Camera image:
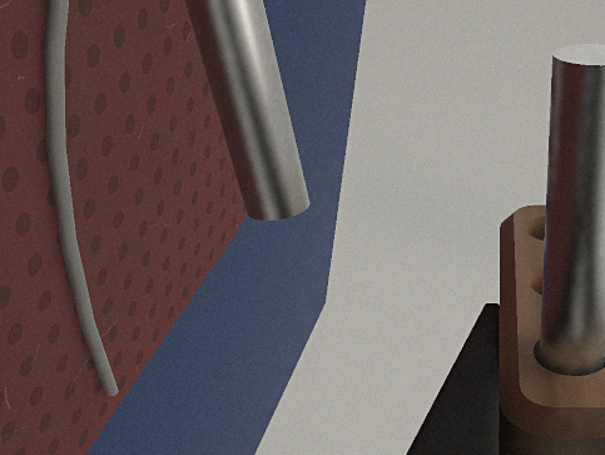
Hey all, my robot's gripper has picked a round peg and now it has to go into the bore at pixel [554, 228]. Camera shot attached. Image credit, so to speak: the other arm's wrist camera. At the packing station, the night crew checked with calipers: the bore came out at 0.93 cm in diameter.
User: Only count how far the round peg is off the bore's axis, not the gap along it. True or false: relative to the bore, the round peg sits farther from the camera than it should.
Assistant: False
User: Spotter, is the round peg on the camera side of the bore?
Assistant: Yes
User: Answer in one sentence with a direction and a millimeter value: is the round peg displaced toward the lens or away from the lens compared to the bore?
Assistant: It is displaced 14 mm toward the lens.
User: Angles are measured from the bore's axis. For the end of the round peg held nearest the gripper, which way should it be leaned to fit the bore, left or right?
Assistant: right
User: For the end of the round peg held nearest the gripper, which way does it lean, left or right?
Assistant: left
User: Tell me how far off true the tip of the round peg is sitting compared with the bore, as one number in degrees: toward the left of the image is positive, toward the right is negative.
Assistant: -3°
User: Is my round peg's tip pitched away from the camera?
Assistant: No.
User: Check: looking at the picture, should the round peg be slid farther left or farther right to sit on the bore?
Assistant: Farther right
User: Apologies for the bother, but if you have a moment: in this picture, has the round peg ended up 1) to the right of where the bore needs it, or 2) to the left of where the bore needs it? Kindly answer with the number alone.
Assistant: 2
